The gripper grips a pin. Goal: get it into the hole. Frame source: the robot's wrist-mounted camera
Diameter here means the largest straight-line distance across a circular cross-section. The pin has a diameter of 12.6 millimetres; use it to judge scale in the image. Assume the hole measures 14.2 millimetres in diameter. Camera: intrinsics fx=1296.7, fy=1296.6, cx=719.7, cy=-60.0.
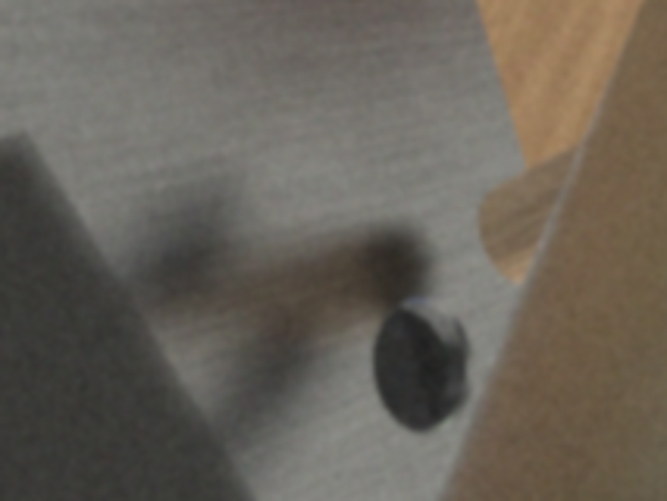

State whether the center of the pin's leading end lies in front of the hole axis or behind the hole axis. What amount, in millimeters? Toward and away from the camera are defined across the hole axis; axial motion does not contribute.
Behind, 9 mm
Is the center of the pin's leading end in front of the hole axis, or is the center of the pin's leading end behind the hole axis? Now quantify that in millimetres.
Behind, 9 mm
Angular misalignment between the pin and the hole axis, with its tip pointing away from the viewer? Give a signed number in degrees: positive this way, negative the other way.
+1
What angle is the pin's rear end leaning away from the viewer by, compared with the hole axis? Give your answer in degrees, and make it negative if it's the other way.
-1
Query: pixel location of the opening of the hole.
(424, 364)
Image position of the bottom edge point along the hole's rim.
(438, 426)
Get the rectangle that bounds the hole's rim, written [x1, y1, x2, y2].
[376, 303, 470, 428]
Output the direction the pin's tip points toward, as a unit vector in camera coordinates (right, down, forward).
[-0.74, 0.45, 0.50]
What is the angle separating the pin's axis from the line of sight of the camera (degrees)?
46 deg
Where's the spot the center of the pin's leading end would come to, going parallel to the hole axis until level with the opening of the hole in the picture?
(456, 254)
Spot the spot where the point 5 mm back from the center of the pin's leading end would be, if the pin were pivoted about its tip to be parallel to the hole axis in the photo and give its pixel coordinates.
(544, 226)
